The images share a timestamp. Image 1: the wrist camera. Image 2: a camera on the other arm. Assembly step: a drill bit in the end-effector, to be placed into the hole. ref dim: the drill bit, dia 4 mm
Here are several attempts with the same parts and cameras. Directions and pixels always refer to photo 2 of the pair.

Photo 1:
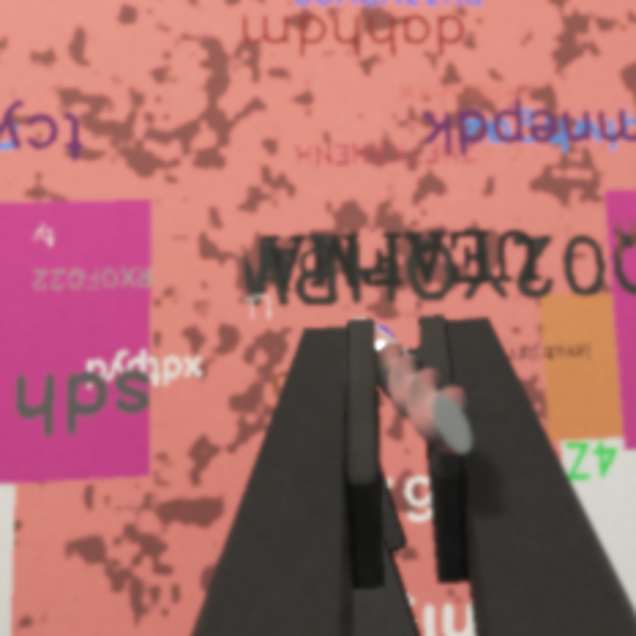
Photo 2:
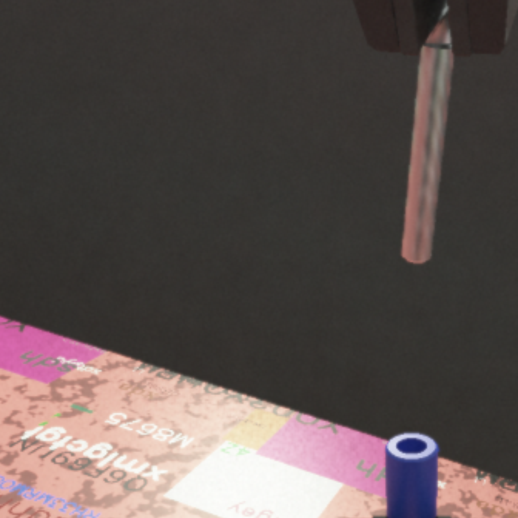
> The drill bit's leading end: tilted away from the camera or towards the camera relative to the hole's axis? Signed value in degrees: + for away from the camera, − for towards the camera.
7
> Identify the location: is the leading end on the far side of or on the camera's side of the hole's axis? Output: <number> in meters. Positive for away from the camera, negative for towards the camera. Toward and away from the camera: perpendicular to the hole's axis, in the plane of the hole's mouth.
0.003
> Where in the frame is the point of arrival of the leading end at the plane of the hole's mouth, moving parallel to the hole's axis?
(415, 435)
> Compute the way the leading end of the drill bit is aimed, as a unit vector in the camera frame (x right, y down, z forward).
[-0.09, 0.84, 0.53]

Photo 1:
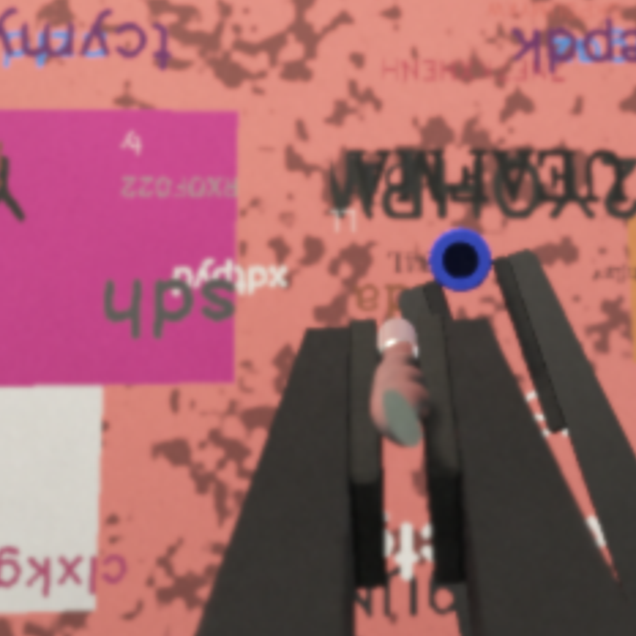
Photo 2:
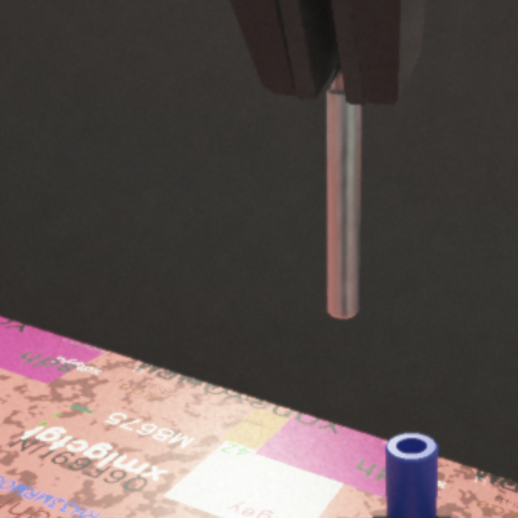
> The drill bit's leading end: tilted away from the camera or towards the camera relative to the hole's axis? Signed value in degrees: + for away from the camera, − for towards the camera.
2
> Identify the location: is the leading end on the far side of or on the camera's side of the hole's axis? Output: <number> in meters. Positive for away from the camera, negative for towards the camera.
-0.005
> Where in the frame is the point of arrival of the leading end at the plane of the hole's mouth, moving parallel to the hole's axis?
(349, 465)
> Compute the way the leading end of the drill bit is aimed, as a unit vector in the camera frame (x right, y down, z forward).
[-0.05, 0.89, 0.46]

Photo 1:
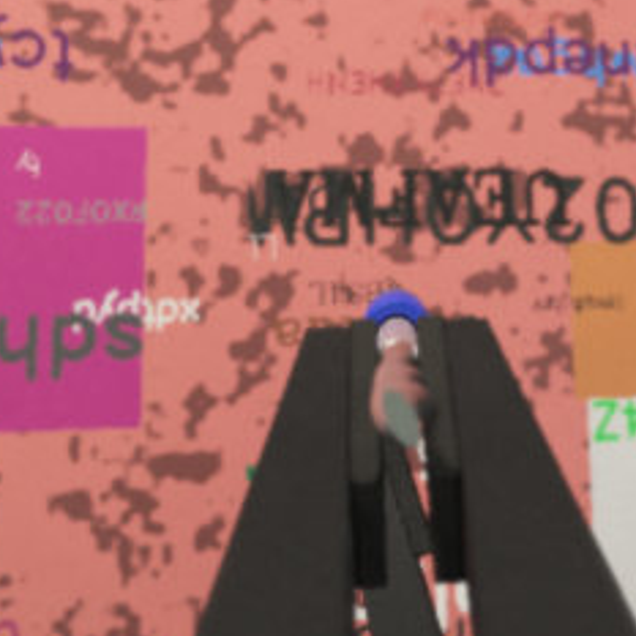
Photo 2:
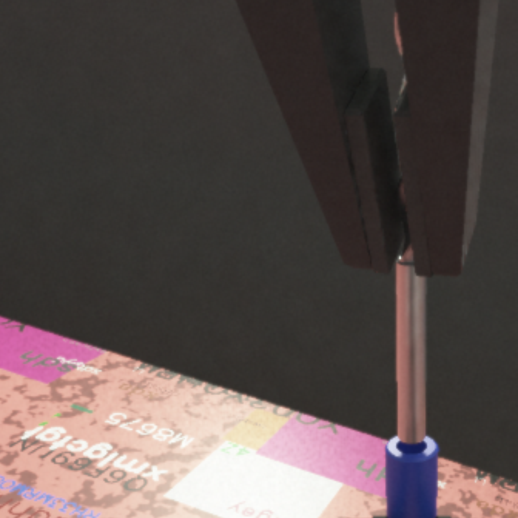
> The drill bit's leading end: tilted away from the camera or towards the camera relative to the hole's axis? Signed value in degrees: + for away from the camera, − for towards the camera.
0
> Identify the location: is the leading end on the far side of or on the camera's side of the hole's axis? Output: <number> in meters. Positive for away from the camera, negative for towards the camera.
0.000
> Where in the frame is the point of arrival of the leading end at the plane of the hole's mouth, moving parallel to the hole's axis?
(411, 445)
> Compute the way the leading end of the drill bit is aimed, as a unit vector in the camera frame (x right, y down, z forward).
[0.00, 0.90, 0.43]

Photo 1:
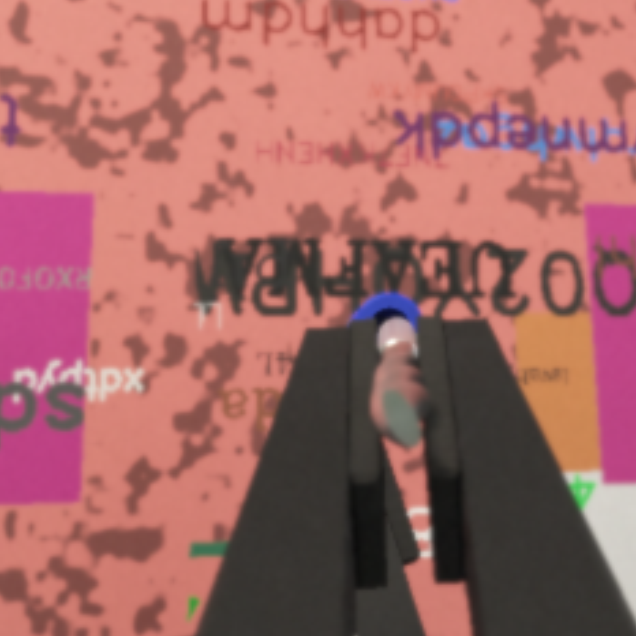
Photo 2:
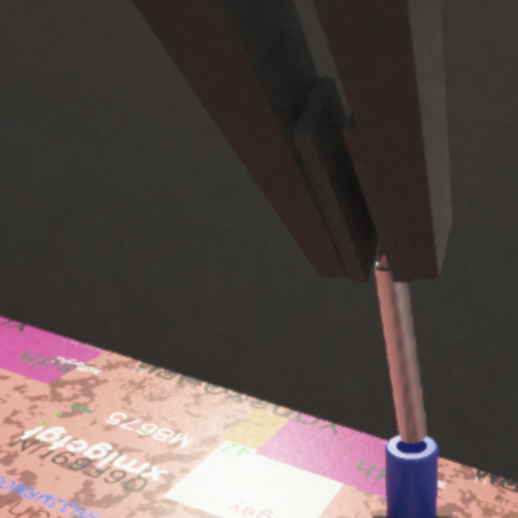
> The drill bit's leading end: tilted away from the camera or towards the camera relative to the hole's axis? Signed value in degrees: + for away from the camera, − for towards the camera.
5
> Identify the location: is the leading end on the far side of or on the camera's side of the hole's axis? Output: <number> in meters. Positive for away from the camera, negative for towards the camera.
-0.001
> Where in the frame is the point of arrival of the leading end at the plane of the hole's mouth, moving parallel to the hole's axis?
(413, 449)
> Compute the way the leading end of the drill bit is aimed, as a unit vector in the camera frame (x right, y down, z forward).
[0.11, 0.86, 0.50]
